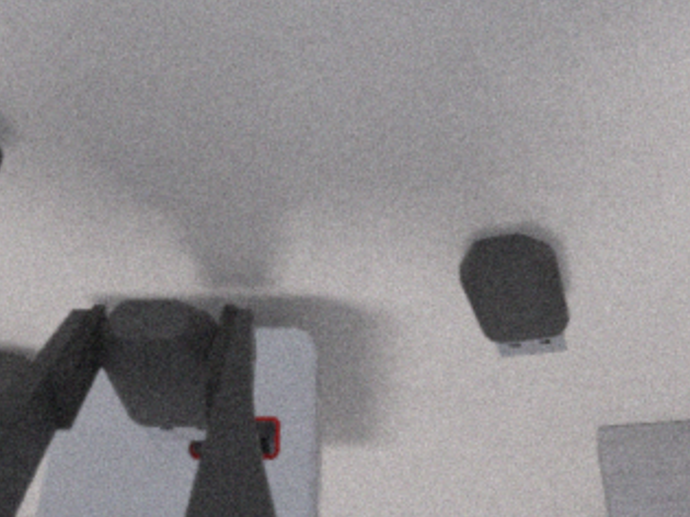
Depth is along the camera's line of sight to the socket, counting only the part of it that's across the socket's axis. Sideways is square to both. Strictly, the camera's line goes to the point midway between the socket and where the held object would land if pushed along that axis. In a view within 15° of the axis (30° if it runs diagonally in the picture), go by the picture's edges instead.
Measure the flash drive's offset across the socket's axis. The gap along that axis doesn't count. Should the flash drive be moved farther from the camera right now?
No
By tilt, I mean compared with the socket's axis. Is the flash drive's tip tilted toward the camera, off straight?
Yes.
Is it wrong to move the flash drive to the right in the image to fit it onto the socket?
No
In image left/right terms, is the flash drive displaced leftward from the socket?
Yes
